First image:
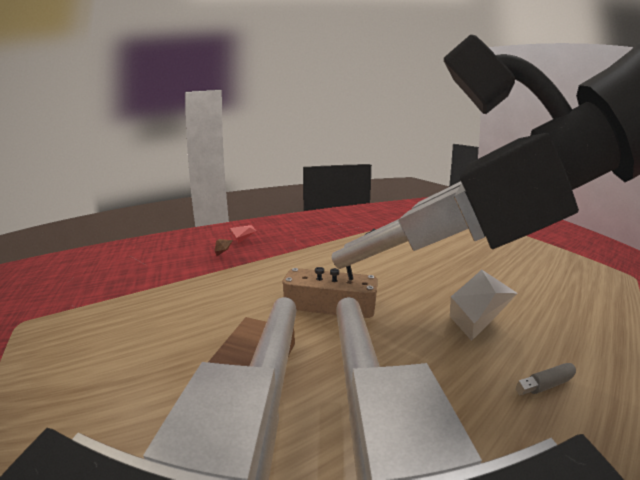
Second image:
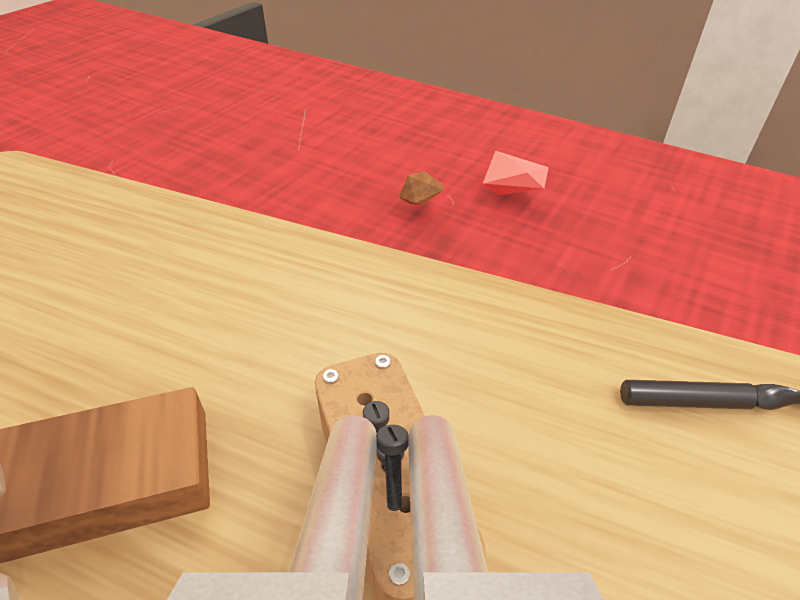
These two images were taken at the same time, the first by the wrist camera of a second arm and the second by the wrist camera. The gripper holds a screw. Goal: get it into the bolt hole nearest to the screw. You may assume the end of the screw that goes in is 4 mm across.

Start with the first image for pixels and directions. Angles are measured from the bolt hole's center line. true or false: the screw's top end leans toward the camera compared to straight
false

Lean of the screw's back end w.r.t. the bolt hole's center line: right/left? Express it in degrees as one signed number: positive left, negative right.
14.9

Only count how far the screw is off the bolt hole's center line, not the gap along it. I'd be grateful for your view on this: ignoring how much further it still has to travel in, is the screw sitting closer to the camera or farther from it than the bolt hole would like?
closer

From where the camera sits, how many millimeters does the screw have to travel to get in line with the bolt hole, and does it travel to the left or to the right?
1.2 mm, to the left
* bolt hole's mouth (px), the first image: (349, 281)
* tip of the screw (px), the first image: (351, 279)
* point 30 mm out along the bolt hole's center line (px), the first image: (351, 246)
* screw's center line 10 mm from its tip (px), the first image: (348, 267)
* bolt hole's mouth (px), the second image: (405, 503)
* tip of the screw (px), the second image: (394, 505)
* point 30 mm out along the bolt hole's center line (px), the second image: (406, 440)
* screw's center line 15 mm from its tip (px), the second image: (393, 460)
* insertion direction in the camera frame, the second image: [0.00, 0.72, 0.69]
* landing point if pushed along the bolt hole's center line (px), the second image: (394, 513)
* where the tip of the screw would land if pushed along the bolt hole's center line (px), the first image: (351, 284)

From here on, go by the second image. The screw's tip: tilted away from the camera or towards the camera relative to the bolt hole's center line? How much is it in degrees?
15.9° towards

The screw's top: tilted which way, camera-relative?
Away from the camera.

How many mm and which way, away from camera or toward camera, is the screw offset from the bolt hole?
2.7 mm toward the camera.

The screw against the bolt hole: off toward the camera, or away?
toward the camera
